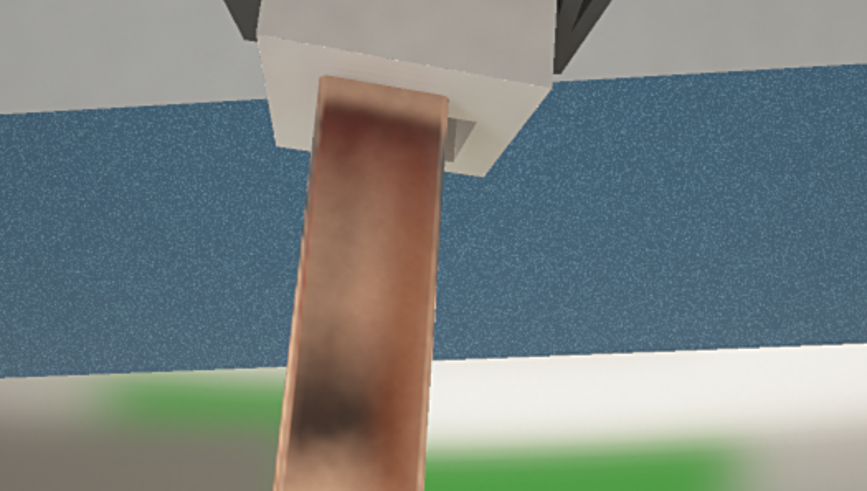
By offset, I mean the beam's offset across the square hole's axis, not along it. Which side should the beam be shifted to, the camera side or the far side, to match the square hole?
The far side, 9.4 mm.
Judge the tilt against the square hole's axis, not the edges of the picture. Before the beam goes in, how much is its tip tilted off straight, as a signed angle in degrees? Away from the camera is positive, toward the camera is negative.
+1.8°
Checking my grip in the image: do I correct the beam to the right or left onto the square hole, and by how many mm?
Right, 5.2 mm
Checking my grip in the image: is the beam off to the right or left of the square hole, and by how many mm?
Left, 5.2 mm
